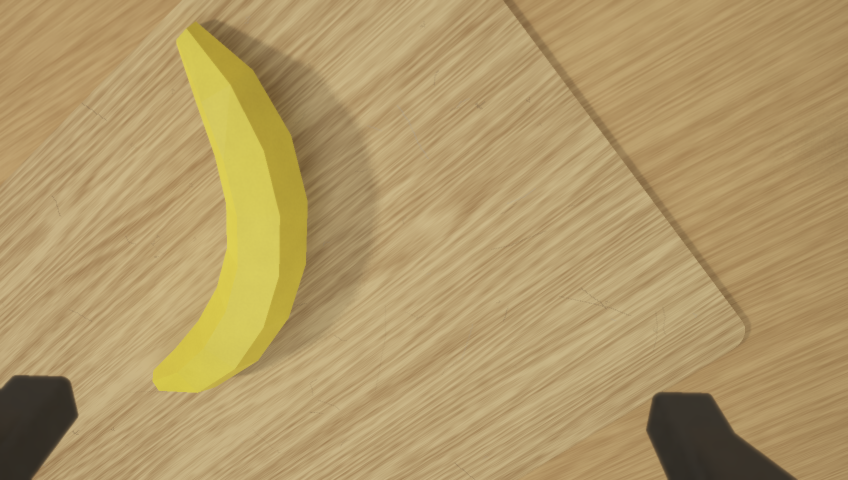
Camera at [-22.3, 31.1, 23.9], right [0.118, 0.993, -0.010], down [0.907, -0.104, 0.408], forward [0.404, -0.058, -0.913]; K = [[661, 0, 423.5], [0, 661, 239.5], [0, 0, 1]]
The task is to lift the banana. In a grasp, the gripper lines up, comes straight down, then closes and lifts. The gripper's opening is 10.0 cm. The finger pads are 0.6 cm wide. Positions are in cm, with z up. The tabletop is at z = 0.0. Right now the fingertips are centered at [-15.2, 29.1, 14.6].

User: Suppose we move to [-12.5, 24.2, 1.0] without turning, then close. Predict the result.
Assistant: It's held firmly, and lifts cleanly.
